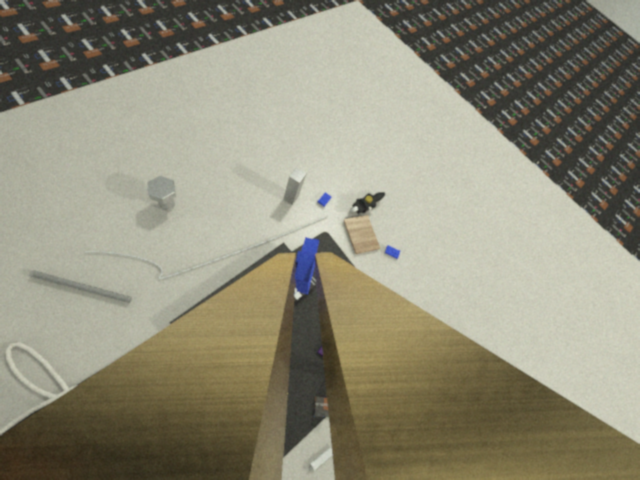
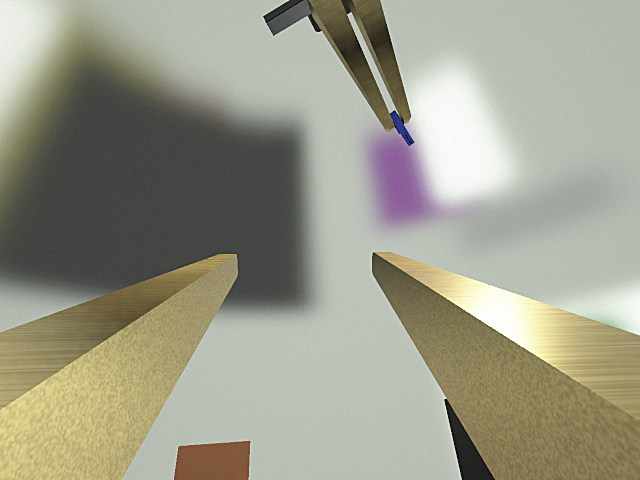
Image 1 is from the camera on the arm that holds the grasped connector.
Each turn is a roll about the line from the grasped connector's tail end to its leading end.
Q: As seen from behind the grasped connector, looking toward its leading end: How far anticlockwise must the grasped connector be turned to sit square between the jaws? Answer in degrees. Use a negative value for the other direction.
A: 15
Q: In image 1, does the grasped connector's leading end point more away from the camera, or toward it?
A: Away
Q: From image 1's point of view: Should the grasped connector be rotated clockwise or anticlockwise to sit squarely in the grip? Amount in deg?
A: Anticlockwise, 15°
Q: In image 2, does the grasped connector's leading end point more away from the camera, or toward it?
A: Toward
